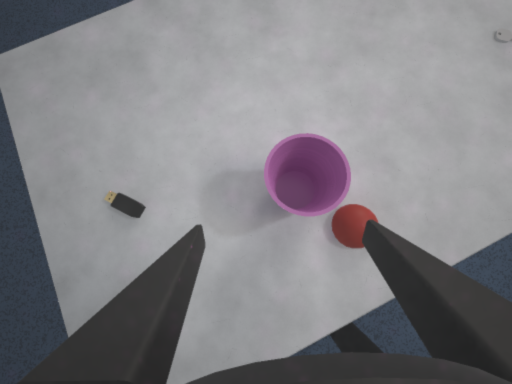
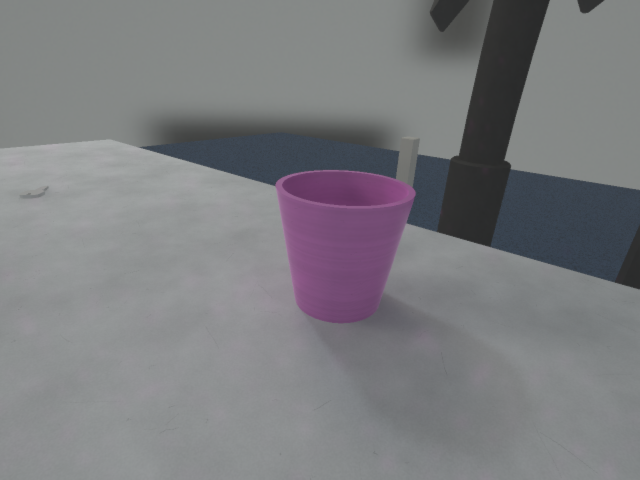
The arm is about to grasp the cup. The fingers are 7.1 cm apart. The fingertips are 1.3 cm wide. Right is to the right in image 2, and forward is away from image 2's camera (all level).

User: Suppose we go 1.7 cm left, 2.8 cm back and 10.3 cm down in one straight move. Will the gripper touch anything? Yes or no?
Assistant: Yes
